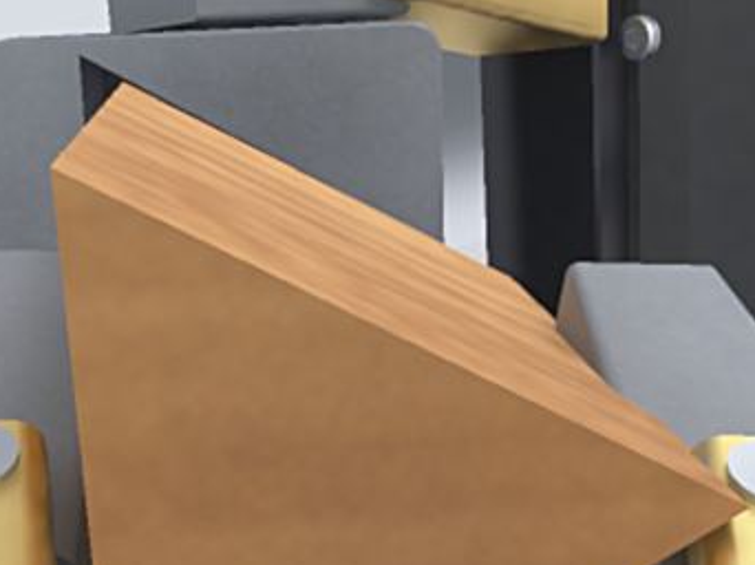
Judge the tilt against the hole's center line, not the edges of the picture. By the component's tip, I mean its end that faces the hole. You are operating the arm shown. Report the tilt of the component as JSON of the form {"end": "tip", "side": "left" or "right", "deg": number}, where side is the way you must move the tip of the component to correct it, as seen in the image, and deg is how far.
{"end": "tip", "side": "right", "deg": 2.3}
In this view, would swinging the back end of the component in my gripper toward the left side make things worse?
No
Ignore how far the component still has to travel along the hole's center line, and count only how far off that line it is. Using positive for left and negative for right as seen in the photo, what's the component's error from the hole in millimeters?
-5 mm
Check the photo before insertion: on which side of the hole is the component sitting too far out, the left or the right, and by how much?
The right, 5 mm
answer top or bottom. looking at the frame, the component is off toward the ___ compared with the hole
bottom
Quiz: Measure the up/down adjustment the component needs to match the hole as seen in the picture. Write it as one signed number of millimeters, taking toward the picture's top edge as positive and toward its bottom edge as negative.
+2 mm
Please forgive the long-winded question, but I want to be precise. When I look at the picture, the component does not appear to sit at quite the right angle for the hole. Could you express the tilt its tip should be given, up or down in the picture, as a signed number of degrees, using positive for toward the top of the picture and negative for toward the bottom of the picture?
-5.9°
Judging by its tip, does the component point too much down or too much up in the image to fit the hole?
up
